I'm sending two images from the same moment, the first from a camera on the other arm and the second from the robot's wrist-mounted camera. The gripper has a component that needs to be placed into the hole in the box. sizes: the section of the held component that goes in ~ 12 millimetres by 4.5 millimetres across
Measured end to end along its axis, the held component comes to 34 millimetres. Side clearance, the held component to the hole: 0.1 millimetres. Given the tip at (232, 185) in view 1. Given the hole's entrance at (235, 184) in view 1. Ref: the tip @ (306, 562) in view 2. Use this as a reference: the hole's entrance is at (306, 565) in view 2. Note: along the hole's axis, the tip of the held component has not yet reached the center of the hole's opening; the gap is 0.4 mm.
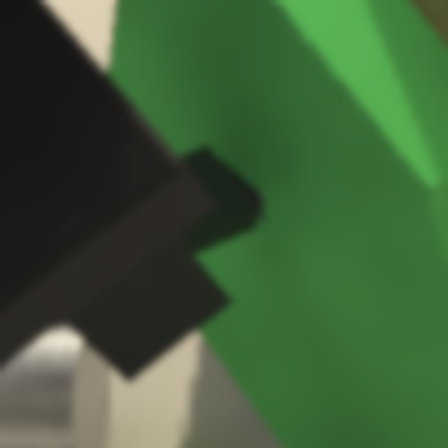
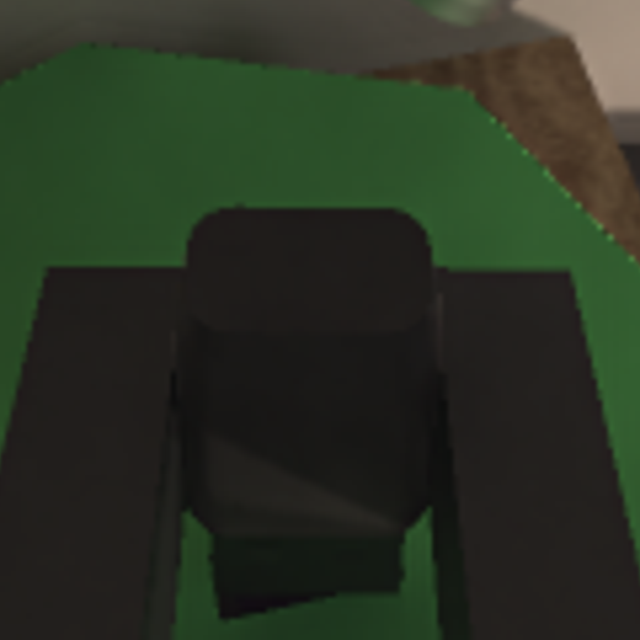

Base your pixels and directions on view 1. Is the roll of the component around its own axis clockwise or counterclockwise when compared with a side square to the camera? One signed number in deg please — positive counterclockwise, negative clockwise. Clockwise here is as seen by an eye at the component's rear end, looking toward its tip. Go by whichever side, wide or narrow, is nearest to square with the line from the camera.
36
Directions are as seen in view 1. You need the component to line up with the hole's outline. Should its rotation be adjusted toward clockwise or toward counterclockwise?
It should be adjusted toward counterclockwise.
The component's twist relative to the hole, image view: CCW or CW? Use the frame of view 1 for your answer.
CW
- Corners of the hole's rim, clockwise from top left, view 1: (205, 146), (262, 193), (265, 223), (209, 175)
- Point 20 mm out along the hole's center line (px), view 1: (94, 254)
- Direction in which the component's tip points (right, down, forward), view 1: [0.76, -0.38, 0.52]
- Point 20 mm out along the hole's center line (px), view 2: (297, 393)
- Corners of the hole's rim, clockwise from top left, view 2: (207, 551), (389, 511), (406, 580), (219, 622)
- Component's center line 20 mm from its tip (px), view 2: (307, 405)
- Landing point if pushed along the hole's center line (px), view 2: (307, 565)
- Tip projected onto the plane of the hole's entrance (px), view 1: (235, 184)
